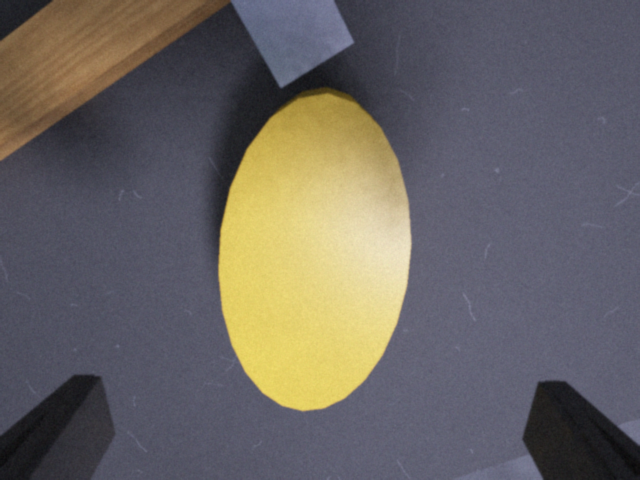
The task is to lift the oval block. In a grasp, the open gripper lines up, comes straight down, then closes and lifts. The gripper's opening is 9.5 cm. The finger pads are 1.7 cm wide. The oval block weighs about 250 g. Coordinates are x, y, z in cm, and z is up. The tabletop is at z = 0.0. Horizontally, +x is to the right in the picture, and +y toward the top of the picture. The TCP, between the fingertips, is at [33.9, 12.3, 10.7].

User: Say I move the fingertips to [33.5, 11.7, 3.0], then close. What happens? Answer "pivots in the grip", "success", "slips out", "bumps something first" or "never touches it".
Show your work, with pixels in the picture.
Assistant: Open fingertips: [193, 269] and [429, 272]
Their height above the table: 3.0 cm
Way in: clear.
The fingers overlap it by 0.6 cm from their tips.
Width at the pads: 7.2 cm
Once gripped, the pads press on it head-on.
Weight: about 250 g
Center of mass: [314, 258], 0.1 cm horizontally from the middle of where it's gripped
The pads can hold that.
Answer: success

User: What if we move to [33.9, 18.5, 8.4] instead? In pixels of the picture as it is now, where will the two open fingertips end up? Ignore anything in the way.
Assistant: [101, 106] and [538, 111]

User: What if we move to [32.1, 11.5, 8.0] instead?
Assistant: [95, 354] and [419, 358]

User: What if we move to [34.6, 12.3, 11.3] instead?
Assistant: [130, 426] and [575, 432]
